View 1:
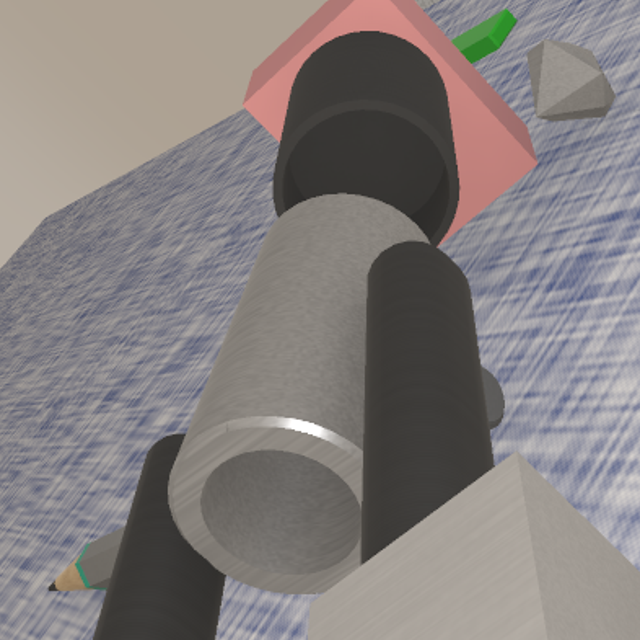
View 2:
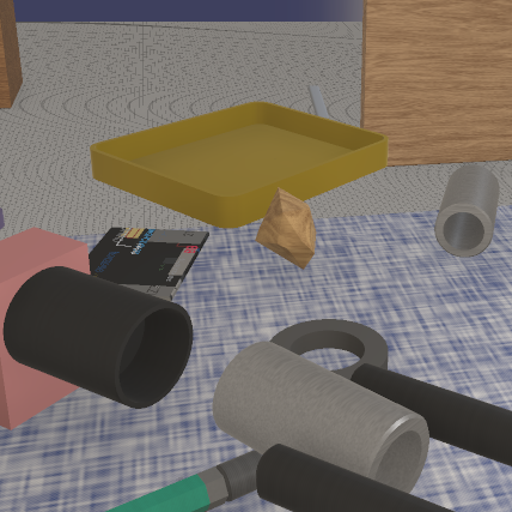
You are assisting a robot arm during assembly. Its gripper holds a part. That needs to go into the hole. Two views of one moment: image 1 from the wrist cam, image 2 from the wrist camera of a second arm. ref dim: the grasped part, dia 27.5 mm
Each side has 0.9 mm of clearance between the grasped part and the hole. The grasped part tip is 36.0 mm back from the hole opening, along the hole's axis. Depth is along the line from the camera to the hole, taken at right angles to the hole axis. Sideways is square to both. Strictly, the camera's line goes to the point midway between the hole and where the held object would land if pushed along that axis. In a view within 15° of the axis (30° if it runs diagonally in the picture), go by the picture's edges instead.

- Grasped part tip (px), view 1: (348, 275)
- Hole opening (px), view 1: (365, 191)
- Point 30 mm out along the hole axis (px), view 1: (363, 262)
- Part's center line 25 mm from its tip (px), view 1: (321, 372)
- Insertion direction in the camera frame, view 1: [0.01, -0.48, 0.88]
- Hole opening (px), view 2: (155, 355)
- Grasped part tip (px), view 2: (250, 387)
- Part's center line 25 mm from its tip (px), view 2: (315, 422)
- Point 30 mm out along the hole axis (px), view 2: (236, 384)
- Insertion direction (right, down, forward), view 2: [-0.90, -0.21, 0.38]
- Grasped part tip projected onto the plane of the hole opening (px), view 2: (152, 351)
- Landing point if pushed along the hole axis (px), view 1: (353, 188)

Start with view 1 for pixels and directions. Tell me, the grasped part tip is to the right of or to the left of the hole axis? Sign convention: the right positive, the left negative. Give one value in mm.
-2.1

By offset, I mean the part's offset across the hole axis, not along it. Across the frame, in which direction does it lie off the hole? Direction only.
left

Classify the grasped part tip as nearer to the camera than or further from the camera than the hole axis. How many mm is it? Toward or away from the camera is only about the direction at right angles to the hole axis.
0.4 mm nearer

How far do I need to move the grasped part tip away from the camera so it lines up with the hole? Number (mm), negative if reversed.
+0.4

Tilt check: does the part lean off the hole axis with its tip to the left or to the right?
Right

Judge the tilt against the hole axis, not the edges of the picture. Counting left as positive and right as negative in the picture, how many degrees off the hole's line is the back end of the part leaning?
6.9°

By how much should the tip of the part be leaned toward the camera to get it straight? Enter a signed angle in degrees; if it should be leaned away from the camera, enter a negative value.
-6.9°

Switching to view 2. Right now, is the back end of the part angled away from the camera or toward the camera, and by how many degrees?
Toward the camera, 7.4 degrees
